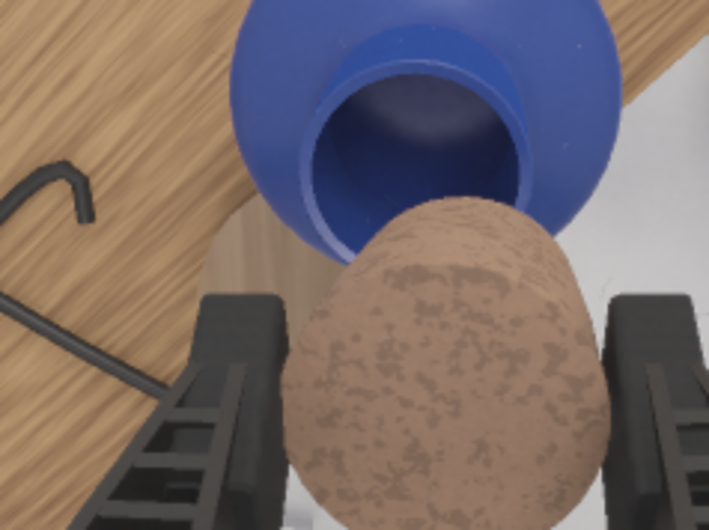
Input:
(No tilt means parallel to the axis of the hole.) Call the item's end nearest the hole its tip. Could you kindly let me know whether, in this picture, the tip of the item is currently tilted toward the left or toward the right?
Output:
The tip is tilted toward the right.
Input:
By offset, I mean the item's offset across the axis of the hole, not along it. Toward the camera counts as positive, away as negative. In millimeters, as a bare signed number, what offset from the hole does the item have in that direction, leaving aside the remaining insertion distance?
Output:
-4
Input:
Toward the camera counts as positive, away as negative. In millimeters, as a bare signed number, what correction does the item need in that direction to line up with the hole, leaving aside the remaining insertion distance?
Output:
4
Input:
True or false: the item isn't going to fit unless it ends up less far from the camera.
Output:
True
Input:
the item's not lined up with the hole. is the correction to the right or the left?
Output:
to the left
